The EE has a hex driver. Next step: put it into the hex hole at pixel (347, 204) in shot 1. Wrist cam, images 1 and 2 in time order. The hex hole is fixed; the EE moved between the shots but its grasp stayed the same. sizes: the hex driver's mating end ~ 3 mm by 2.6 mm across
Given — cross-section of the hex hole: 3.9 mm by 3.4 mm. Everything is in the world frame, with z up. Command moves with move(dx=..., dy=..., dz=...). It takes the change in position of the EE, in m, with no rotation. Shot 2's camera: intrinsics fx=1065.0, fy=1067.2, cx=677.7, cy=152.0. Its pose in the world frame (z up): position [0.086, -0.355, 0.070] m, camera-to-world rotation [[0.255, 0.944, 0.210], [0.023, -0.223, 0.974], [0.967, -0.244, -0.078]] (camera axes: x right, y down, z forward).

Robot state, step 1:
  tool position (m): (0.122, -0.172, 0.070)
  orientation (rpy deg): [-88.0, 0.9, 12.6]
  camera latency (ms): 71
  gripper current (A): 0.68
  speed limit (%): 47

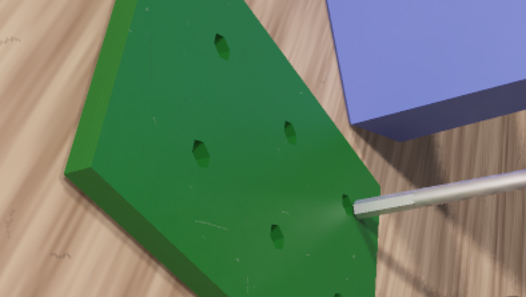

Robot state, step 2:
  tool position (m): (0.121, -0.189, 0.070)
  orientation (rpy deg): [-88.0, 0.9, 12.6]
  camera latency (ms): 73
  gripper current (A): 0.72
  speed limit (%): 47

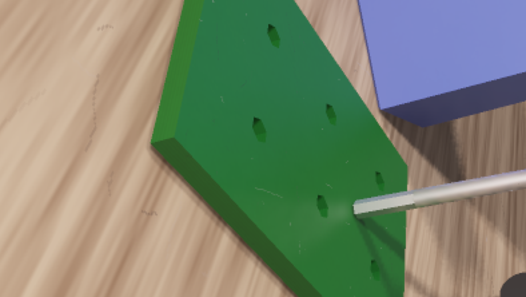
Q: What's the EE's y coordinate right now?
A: -0.189 m
